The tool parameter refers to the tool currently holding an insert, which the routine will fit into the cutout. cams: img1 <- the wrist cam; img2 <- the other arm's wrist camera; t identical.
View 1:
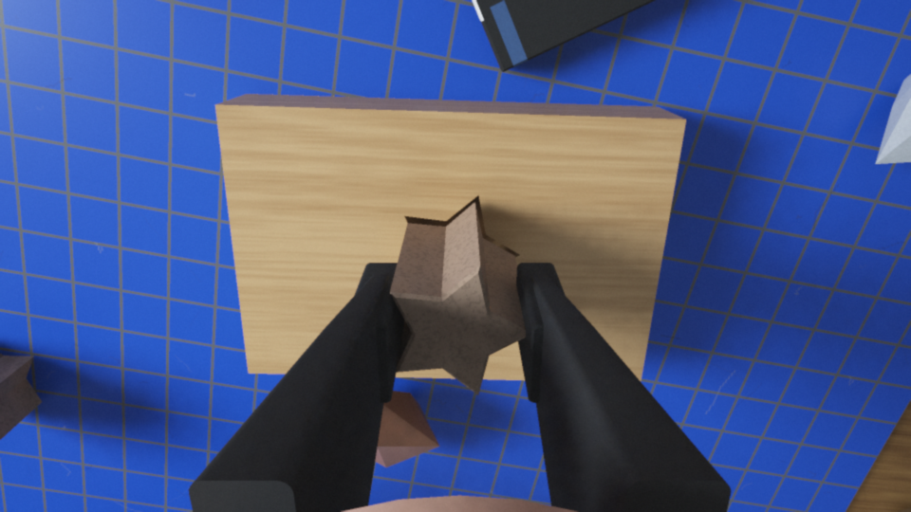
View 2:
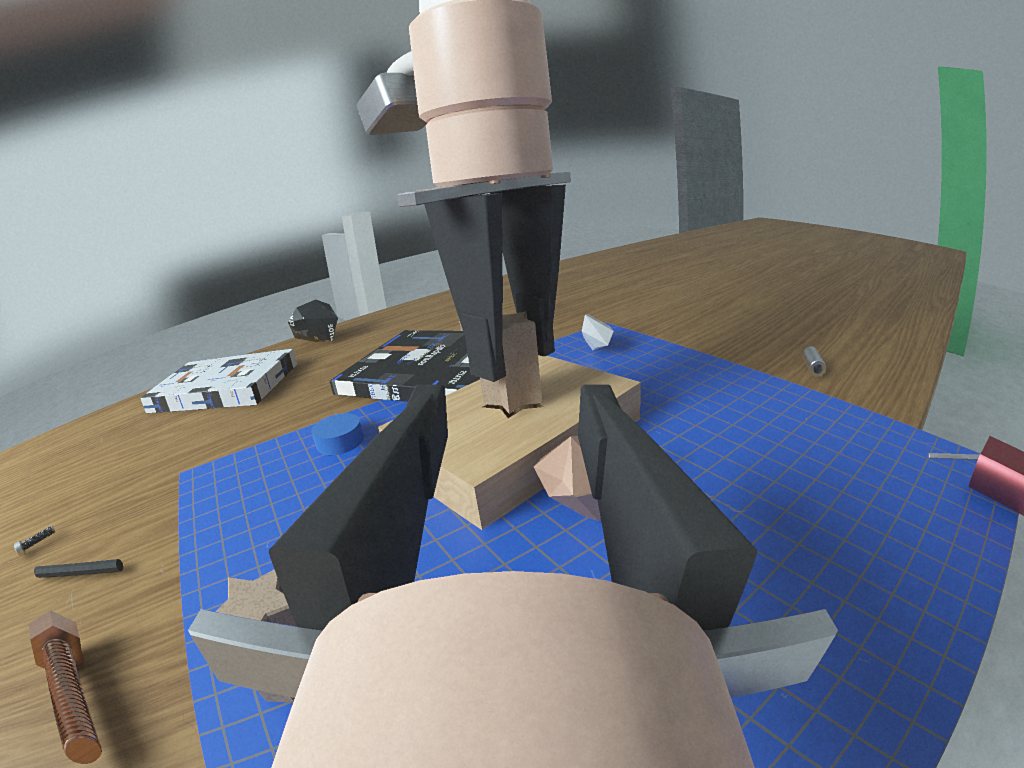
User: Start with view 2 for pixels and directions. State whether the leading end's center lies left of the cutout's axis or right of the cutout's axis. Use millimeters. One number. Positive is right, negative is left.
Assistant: 0.0

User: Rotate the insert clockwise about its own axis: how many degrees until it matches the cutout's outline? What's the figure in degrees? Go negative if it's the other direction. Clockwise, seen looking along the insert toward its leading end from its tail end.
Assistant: 2

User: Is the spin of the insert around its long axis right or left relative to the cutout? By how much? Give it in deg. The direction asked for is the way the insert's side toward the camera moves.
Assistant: Right, 2°
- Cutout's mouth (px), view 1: (456, 253)
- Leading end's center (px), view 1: (456, 254)
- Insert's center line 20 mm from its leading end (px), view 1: (455, 283)
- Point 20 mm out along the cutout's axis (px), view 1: (455, 281)
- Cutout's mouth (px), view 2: (514, 402)
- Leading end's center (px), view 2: (514, 400)
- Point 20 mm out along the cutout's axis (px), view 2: (510, 369)
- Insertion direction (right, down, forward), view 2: [0.10, 0.91, 0.41]
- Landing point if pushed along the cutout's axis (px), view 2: (514, 402)
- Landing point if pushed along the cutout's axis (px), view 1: (456, 253)
